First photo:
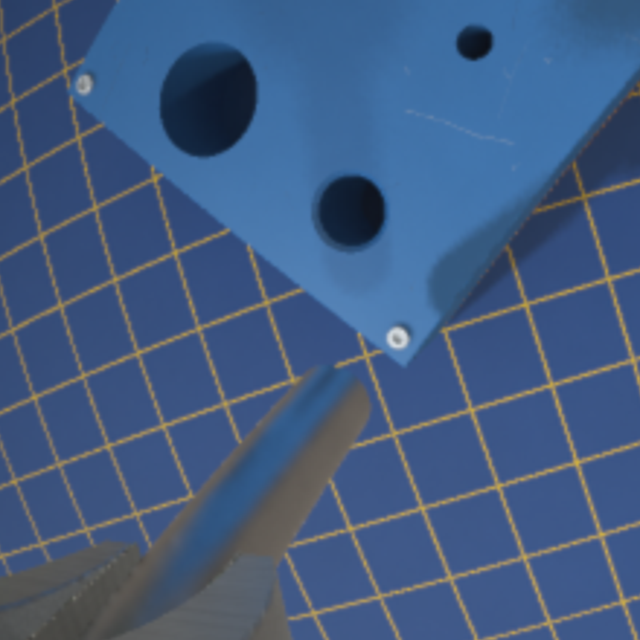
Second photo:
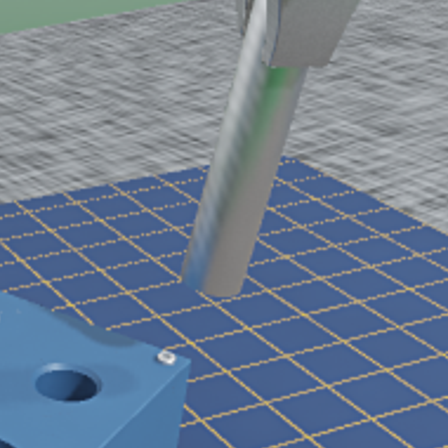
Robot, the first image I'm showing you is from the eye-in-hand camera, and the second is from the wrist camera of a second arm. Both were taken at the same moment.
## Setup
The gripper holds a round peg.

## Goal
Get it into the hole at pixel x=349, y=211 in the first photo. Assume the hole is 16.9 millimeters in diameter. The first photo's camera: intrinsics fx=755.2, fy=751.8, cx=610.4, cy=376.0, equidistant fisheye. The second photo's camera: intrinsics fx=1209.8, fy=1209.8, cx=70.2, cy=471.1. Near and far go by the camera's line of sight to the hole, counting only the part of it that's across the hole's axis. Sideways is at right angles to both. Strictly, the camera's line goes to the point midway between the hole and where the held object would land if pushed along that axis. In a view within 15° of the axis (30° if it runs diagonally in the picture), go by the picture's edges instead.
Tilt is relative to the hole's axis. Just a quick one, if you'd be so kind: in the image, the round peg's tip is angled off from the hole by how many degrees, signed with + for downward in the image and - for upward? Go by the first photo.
-6°

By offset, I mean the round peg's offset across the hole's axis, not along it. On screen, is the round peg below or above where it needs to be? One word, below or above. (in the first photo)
below
